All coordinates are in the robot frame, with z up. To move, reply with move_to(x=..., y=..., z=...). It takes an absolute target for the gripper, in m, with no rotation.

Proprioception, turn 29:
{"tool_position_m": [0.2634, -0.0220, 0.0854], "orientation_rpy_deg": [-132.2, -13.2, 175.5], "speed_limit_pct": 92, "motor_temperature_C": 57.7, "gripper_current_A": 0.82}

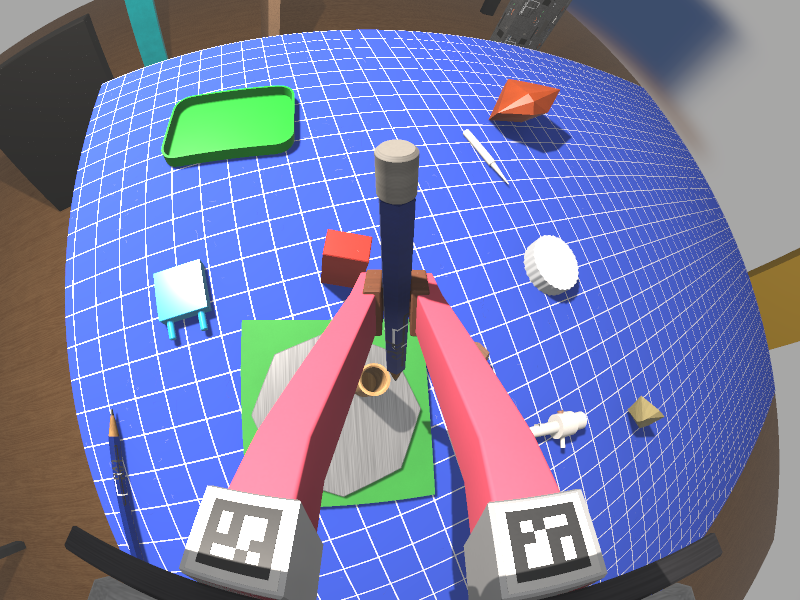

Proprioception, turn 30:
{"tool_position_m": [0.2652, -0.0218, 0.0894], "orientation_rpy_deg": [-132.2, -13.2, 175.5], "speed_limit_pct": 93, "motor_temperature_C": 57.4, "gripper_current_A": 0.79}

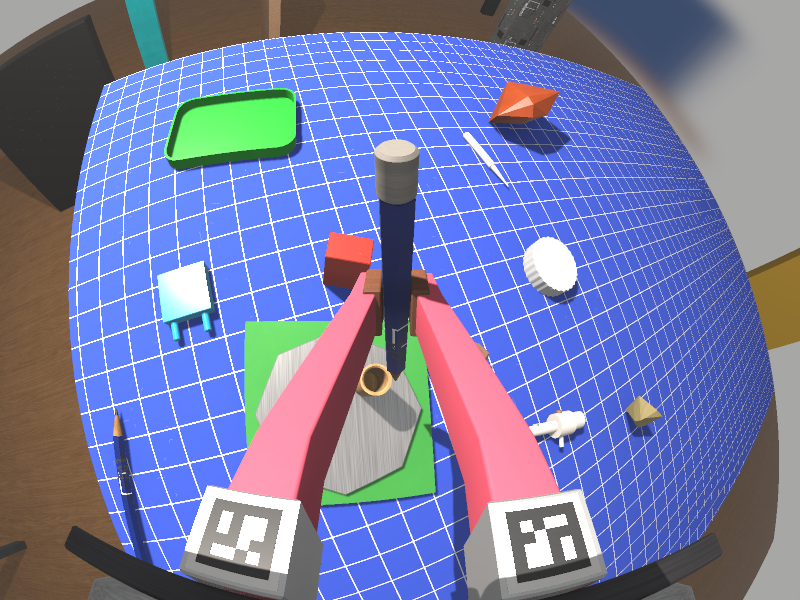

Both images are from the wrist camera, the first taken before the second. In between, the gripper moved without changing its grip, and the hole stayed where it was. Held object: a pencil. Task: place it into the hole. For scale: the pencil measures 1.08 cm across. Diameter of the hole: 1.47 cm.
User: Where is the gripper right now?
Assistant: [0.2652, -0.0218, 0.0894]
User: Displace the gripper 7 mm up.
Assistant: move_to(x=0.2652, y=-0.0218, z=0.0964)
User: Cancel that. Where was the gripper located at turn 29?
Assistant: [0.2634, -0.0220, 0.0854]
